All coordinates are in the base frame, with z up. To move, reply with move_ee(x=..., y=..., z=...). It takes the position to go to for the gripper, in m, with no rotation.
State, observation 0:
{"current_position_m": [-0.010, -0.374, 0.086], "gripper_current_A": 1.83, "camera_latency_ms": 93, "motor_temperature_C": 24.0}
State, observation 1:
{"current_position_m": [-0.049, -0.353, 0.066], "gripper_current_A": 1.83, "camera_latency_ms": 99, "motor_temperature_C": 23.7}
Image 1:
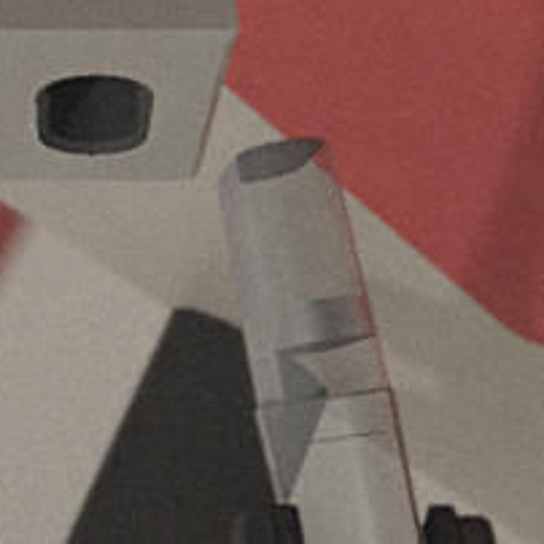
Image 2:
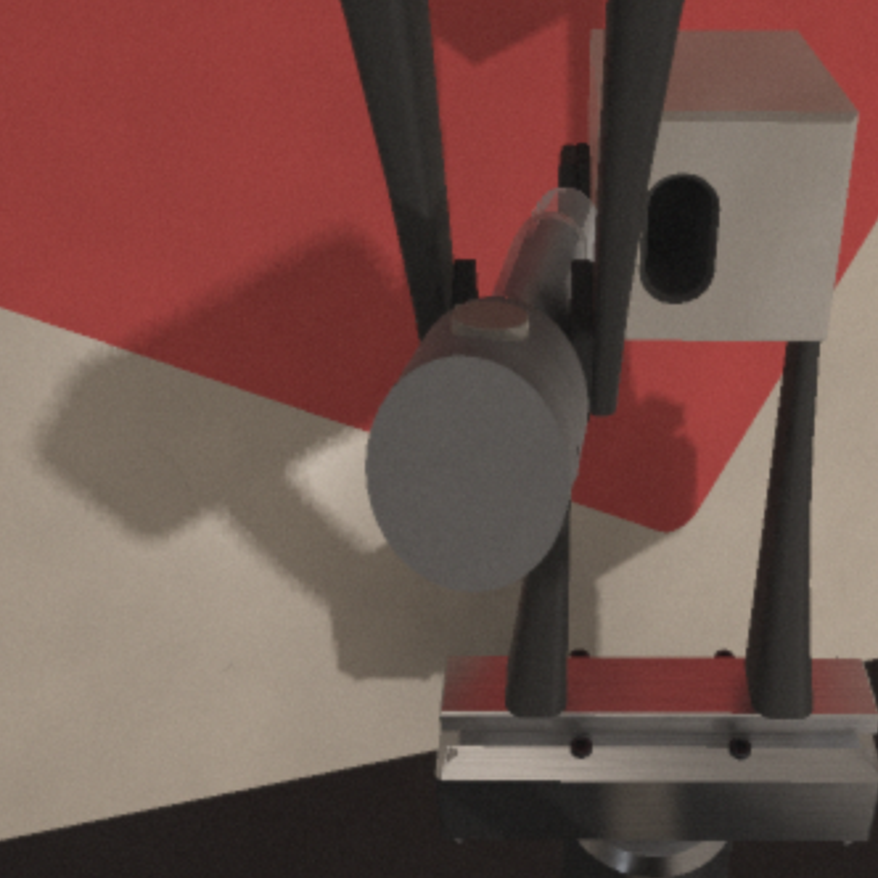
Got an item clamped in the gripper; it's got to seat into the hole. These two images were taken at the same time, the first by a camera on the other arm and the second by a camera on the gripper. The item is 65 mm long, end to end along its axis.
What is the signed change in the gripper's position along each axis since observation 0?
[-0.039, 0.021, -0.020]
